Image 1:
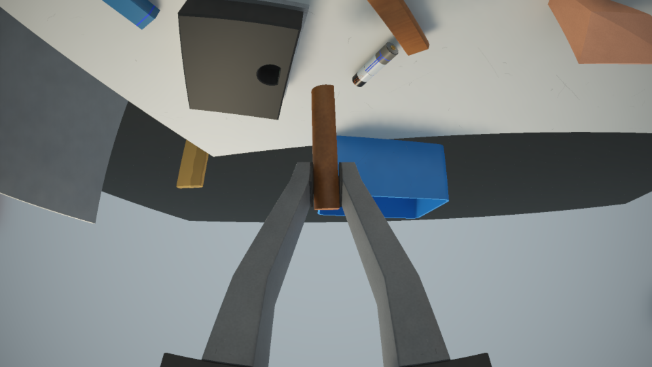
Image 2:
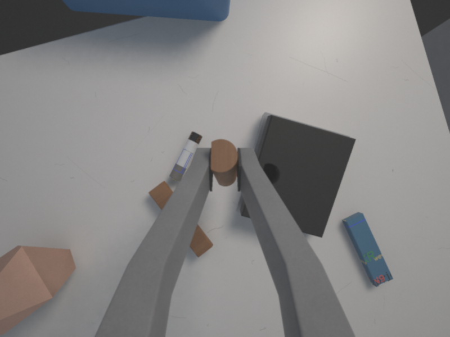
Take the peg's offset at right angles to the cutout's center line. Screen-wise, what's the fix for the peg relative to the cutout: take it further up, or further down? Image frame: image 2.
Take it further down on the screen.
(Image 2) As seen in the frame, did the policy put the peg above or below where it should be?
Above
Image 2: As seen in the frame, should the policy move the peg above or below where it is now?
Below
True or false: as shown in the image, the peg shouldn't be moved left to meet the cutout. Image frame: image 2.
True
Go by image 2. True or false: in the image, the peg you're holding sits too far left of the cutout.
True
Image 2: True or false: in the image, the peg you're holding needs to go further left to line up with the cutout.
False
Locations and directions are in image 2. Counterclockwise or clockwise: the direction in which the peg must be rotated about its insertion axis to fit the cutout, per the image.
clockwise
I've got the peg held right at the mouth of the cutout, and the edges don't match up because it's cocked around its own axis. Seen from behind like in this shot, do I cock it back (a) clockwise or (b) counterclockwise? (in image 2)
a
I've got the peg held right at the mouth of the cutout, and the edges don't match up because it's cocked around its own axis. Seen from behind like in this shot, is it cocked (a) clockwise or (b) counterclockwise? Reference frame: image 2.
b
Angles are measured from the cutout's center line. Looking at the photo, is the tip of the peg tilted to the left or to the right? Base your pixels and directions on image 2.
To the right.
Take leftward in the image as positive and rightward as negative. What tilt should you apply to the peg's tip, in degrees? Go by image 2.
2°
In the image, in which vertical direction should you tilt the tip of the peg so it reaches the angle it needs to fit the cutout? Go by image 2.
Up
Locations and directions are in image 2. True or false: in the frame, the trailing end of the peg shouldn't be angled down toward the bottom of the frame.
False
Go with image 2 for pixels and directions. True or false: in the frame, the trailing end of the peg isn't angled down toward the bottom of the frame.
True
